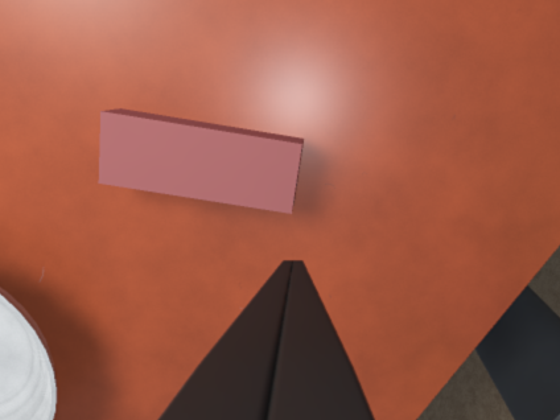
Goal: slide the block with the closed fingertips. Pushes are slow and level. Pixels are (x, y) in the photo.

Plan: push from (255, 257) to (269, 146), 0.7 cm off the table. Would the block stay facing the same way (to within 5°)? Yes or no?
No
